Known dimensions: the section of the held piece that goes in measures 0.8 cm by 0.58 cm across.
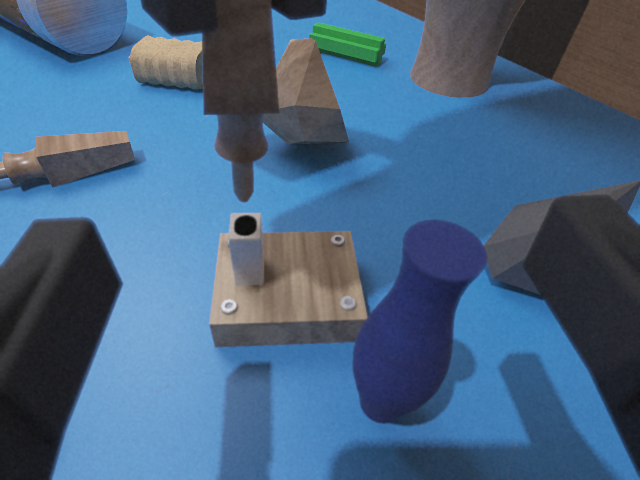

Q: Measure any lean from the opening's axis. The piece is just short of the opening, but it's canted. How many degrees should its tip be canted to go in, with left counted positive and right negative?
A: -2°
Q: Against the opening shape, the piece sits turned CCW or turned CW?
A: CCW
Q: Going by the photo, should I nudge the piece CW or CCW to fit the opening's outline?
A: Nudge it 7° CW.
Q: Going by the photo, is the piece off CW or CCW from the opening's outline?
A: It's off 7° CCW.
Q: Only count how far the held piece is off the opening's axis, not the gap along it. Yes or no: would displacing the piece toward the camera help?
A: Yes
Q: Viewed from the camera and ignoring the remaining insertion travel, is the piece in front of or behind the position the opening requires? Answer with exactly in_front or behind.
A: behind
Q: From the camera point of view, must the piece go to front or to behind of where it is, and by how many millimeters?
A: To front, 3 mm
